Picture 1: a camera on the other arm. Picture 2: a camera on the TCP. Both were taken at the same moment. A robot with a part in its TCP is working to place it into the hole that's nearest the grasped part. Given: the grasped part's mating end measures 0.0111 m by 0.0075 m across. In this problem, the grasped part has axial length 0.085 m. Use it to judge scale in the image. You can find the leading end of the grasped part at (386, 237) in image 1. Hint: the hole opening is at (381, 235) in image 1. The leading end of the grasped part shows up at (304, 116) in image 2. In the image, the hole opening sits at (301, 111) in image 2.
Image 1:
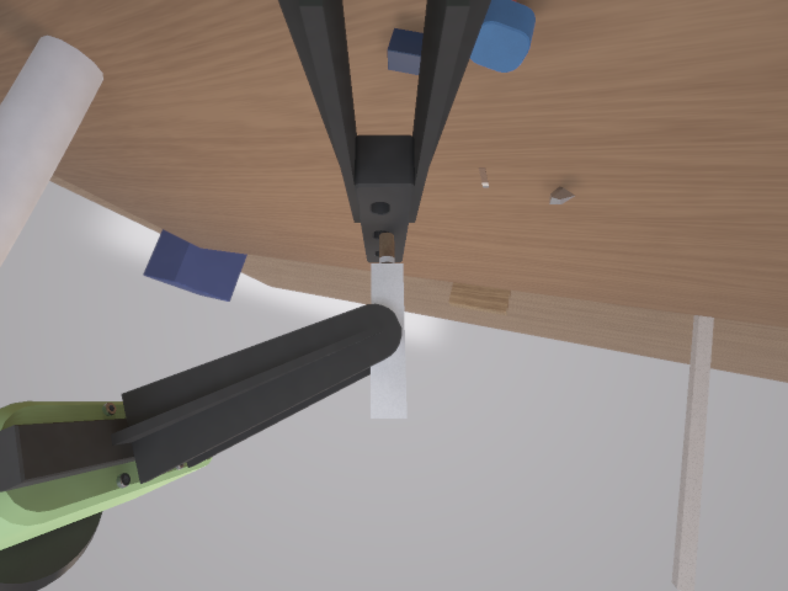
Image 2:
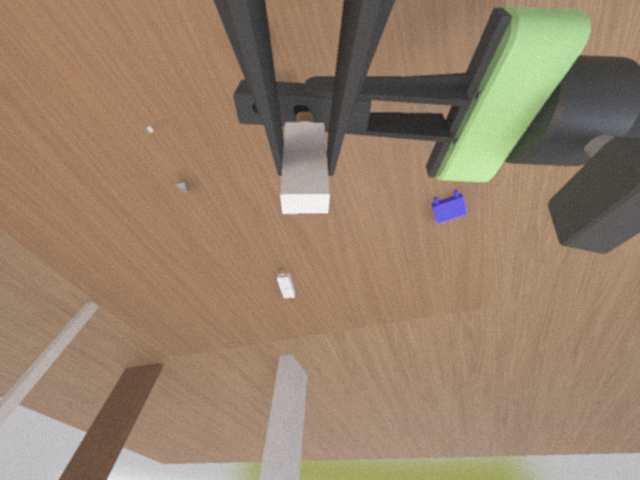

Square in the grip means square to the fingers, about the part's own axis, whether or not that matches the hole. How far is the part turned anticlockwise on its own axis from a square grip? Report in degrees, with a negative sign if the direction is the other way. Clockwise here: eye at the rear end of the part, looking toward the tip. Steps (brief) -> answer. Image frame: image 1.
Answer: Across its tip, its midline runs from (379, 237) to (393, 237)
Square in the fingers, that would run from (379, 237) to (393, 237)
So it's rolled about 0°
Final answer: 0
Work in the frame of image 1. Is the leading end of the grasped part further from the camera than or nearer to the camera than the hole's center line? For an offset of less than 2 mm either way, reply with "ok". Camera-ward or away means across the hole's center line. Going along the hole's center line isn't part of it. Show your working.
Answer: Image 1: tip at (386, 237), hole at (381, 235)
Image 2: tip at (304, 116), hole at (301, 111)
Let g be the gap along the axis, d the offset away from image 1's camera, and s the offset to the right in image 1
s ≈ 2.8 mm
In image 1 it looks 1.0 mm out along the axis: 0.93 g + 0.37 d = 1.0
In image 2 it looks 3.1 mm across the axis (right is positive): -0.98 d + 0.21 s = 3.1
Solving: g = 2.1 mm, d = -2.6 mm
Final answer: nearer
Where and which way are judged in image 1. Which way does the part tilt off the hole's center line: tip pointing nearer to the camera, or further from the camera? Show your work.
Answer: If it were straight, the part would be seen about 69° from end-on
It's seen about 63° from end-on
Its rear end leans 69 - 63 = 6° nearer to the camera, so its tip points further from the camera
Final answer: further
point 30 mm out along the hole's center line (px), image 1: (380, 293)
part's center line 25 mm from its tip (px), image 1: (387, 284)
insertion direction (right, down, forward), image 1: [0.00, -0.98, 0.19]
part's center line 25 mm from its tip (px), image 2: (304, 137)
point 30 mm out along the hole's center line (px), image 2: (296, 135)
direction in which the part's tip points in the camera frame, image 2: [-0.02, -0.82, 0.57]
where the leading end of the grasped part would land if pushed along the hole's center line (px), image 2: (305, 115)
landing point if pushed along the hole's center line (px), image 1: (386, 233)
